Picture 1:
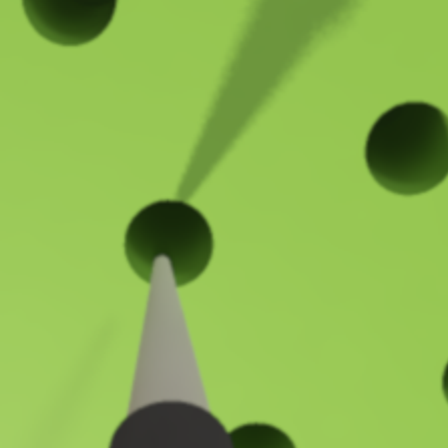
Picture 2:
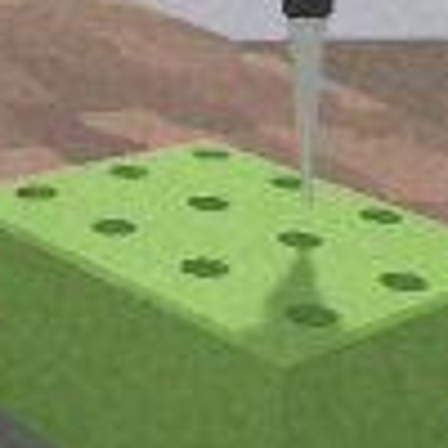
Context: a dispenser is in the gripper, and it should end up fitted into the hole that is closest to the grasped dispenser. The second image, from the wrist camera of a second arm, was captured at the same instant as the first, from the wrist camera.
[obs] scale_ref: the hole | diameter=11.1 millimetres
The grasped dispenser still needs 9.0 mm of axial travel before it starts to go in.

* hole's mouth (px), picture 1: (168, 244)
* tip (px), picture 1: (161, 263)
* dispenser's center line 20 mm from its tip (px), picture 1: (165, 337)
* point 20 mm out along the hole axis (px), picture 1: (166, 289)
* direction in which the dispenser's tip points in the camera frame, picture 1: [0.00, -0.55, 0.83]
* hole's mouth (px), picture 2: (299, 239)
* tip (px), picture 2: (306, 204)
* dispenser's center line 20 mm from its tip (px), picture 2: (306, 120)
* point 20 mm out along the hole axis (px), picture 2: (308, 159)
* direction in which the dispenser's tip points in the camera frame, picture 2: [0.00, 0.93, 0.36]
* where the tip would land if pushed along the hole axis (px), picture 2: (302, 239)
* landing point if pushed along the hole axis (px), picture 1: (163, 244)
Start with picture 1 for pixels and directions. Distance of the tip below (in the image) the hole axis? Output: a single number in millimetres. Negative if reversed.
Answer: 0.0
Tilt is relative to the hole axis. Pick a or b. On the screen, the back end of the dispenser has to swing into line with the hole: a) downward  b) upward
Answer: b
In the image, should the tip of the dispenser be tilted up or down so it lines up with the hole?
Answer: down
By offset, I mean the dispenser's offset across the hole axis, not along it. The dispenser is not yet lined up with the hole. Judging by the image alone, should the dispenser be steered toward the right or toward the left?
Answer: Toward the right
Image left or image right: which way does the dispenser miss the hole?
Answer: Image left
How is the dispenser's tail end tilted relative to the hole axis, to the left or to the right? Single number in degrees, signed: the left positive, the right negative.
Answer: -2
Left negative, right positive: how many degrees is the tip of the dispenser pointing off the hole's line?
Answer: -2°
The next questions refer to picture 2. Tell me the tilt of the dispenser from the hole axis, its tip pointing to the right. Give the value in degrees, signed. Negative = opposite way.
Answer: 6
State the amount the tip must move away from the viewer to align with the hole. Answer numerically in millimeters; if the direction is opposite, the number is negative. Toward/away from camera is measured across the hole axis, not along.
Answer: -0.3
